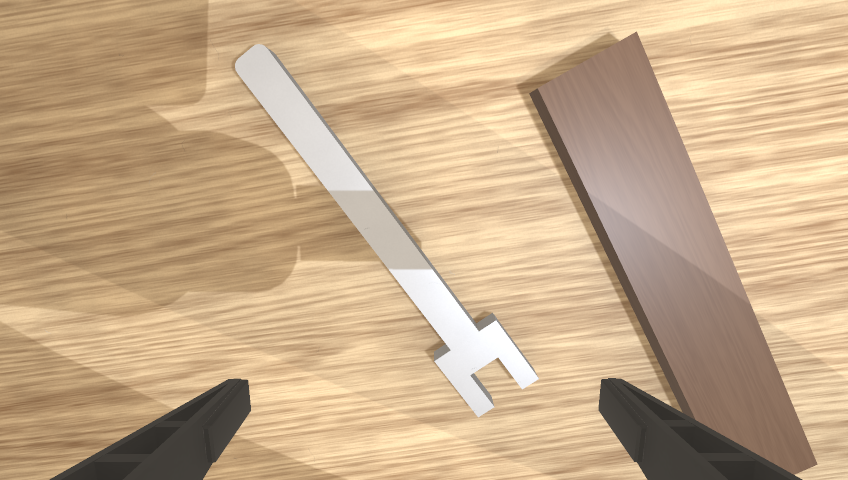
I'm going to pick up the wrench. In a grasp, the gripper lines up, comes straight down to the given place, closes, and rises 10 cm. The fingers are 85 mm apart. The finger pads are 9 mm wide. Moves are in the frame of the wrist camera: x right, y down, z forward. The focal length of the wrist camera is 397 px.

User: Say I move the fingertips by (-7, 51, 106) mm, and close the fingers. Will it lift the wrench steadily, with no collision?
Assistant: No

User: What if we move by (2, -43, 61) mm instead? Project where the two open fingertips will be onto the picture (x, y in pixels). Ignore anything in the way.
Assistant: (322, 226) and (536, 226)

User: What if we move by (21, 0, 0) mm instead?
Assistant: (335, 394) and (684, 394)

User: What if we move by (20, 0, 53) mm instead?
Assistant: (363, 339) and (588, 339)

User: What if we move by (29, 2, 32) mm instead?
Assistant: (382, 361) and (643, 361)

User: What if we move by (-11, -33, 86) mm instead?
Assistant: (307, 249) and (491, 249)

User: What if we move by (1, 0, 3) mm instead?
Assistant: (260, 390) and (599, 390)

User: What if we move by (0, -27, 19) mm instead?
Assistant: (278, 275) and (570, 275)

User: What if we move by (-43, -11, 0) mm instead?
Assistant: (75, 351) and (423, 350)
